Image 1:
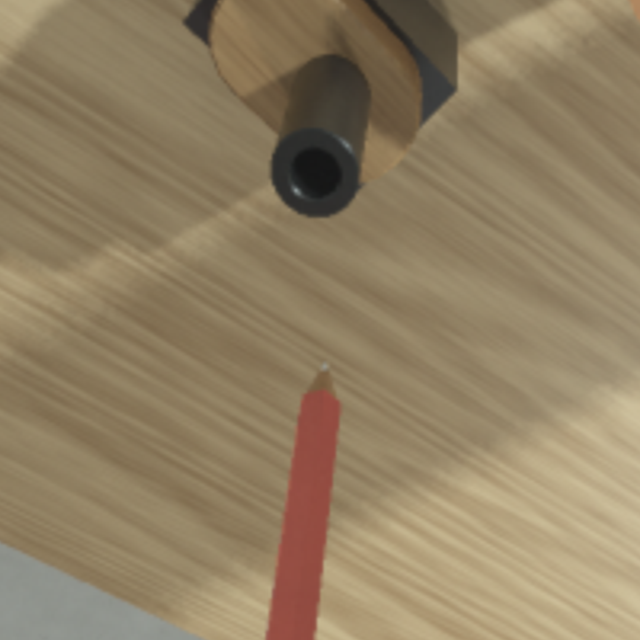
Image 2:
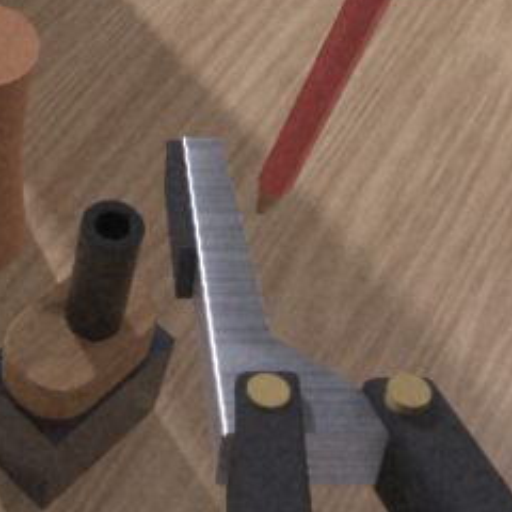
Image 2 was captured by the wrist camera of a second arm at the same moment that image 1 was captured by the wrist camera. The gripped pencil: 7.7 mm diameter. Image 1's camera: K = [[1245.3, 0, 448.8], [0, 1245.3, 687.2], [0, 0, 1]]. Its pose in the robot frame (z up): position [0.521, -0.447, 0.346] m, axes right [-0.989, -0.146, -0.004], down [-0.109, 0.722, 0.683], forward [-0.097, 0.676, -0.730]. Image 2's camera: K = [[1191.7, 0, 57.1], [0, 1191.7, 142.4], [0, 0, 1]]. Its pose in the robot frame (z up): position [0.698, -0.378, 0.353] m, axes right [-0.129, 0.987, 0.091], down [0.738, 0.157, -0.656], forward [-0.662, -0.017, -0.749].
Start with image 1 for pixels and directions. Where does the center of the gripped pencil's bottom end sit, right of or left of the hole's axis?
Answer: Right
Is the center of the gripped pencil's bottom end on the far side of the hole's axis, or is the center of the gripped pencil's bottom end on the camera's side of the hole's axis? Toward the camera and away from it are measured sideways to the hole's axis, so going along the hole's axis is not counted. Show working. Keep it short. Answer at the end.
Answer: Image 1: leading end at (325, 364), hole at (314, 174)
Image 2: leading end at (255, 219), hole at (113, 224)
Let g be the gap along the axis, d the offset away from image 1's camera, and s the offset to the right in image 1
s ≈ 7.4 mm
In image 1 it looks 29.9 mm out along the axis: 0.37 g + 0.93 d - 0.04 s = 29.9
In image 2 it looks 7.6 mm out along the axis: 0.62 g - 0.02 d + 0.79 s = 7.6
Solving: g = 3.8 mm, d = 30.9 mm
Final answer: Far side
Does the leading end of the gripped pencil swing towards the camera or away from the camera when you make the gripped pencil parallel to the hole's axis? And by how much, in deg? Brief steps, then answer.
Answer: If it were straight, the gripped pencil would be seen about 29° from end-on
It's seen about 34° from end-on
Its rear end leans 34 - 29 = 5° away from the camera, so its leading end points towards the camera
Final answer: Away, 5°
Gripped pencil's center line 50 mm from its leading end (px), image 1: (301, 553)
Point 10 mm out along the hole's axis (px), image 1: (309, 199)
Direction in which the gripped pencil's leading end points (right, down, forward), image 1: [0.01, -0.75, 0.67]
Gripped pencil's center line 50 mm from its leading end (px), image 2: (334, 65)
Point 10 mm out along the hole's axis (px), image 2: (118, 196)
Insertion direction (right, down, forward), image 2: [-0.09, 0.66, 0.75]
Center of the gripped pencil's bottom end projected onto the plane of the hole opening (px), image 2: (252, 230)
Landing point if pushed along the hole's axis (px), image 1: (327, 353)
